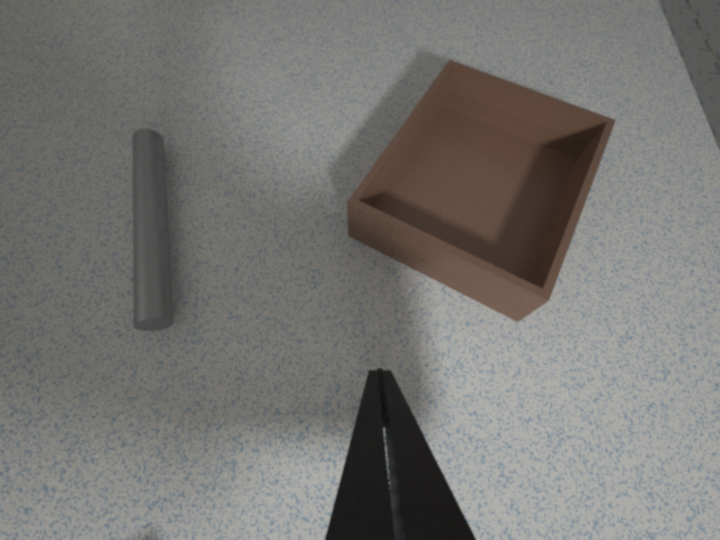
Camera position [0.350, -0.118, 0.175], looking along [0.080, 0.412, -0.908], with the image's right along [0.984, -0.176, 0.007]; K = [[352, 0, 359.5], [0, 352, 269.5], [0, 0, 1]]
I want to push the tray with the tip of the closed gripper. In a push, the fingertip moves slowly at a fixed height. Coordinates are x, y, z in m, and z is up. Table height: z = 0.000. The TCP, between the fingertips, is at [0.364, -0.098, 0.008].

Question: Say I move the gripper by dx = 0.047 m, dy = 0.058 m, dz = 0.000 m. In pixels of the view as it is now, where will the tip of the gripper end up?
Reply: [443, 251]

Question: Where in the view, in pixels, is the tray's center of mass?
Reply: [477, 184]

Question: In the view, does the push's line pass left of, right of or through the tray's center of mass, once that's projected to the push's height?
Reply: Through it

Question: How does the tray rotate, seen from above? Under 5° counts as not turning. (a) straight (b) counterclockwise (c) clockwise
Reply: a

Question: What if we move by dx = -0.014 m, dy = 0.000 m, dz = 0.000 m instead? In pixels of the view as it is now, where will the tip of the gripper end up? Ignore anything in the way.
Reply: [349, 384]

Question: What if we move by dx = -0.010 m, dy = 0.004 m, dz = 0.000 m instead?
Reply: [356, 374]
